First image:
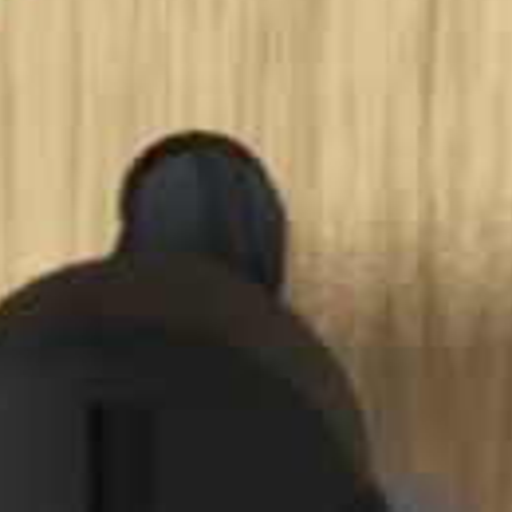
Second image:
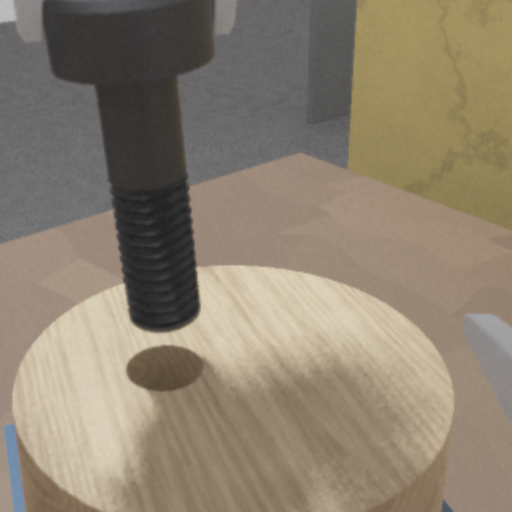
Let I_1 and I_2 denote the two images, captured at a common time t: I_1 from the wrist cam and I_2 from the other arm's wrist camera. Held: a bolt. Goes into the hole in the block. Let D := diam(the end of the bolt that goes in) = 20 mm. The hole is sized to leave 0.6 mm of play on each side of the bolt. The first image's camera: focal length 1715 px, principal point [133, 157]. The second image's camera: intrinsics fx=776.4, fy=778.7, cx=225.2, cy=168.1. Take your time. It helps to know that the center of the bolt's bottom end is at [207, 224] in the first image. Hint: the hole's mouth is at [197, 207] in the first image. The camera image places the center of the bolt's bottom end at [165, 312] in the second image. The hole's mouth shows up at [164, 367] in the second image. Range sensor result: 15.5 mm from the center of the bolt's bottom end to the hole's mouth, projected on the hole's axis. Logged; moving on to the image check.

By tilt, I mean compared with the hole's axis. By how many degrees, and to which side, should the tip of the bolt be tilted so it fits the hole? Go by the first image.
4.7° to the left
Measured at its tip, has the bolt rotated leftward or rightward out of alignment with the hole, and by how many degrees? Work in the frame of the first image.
Rightward, 4.7°
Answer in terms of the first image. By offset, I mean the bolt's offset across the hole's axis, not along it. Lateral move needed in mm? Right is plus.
-1 mm
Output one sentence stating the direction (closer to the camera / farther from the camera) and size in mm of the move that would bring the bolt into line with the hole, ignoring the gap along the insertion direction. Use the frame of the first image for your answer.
Move it 2 mm farther from the camera.
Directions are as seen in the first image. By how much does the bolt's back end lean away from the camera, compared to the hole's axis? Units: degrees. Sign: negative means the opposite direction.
1.0
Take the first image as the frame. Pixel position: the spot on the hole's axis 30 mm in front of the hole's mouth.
[197, 276]
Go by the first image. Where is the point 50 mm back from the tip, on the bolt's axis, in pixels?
[168, 378]
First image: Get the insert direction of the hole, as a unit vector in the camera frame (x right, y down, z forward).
[0.03, -0.24, 0.97]
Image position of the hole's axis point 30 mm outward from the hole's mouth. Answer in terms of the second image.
[161, 268]
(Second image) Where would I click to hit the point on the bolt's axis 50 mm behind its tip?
[143, 138]
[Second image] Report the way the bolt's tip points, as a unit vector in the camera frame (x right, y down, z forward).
[0.07, 0.91, 0.40]
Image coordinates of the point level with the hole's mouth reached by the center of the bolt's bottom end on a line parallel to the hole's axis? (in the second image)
[167, 361]
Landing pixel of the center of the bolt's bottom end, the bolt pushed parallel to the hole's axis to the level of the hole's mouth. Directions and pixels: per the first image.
[206, 192]
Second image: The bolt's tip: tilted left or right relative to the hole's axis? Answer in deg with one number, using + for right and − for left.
4.3
